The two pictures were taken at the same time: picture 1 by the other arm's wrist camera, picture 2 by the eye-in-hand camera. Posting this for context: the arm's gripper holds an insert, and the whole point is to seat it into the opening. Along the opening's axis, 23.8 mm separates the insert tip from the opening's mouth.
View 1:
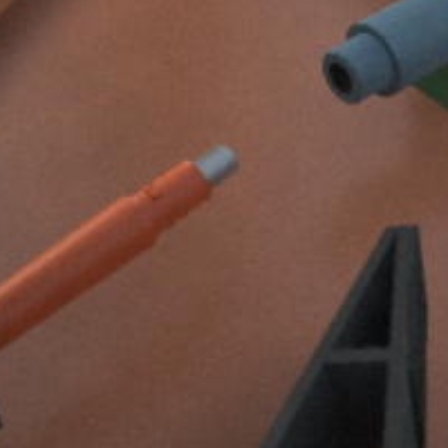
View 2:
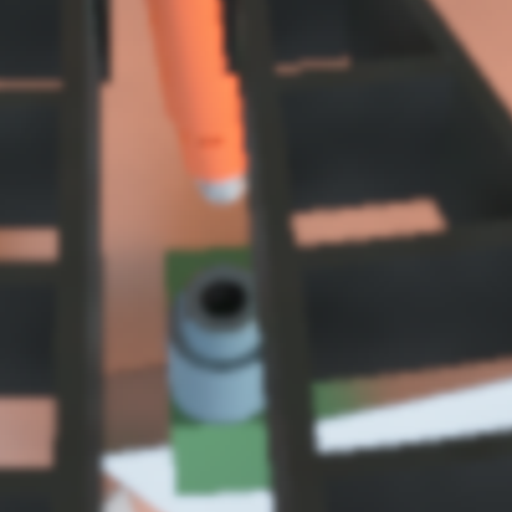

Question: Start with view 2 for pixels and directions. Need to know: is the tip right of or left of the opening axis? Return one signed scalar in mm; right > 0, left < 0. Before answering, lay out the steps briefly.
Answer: Tip at (222,183), opening at (223,299)
Gap along the axis ≈ 23.8 mm
Pushed straight in, it lands at (222,274)
Its miss has a component of 1.7 px left
Scale that way ≈ 8.07 px/mm
Offset = 1.7 / 8.07 = 0.2 mm
=> -0.2
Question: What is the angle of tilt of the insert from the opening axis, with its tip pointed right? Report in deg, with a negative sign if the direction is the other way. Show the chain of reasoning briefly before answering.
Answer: Tip at (222,183)
30 mm back along its center line: (191,29)
If it were straight, that would be at (222,31)
The difference has a component of 31.1 px left
At about 10.37 px/mm, that's 31.1 / 10.37 = 3.0 mm
Its rear end leans asin(3.0 / 30) = 6° that way, so its tip points right
=> 6
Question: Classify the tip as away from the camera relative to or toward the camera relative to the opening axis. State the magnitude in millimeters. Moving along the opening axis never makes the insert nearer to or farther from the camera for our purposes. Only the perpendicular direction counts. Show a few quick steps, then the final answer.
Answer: View 2: tip at (222,183), opening at (223,299)
View 1: tip at (227,157), opening at (340,78)
Let g be the gap along the axis, d the offset away from view 2's camera, and s the offset to the right in view 2
s ≈ -0.2 mm
In view 2 it looks 13.4 mm out along the axis: 0.43 g + 0.9 d = 13.4
In view 1 it looks 21.9 mm out along the axis: 0.86 g + 0.41 d + 0.31 s = 21.9
Solving: g = 23.9 mm, d = 3.5 mm
=> 3.5 mm away
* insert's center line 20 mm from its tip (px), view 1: (124,230)
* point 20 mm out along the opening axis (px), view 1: (246,130)
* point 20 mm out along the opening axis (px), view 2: (224,226)
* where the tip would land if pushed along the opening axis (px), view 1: (339,94)
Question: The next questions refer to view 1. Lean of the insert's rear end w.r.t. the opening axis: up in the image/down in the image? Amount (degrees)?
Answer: 5° down
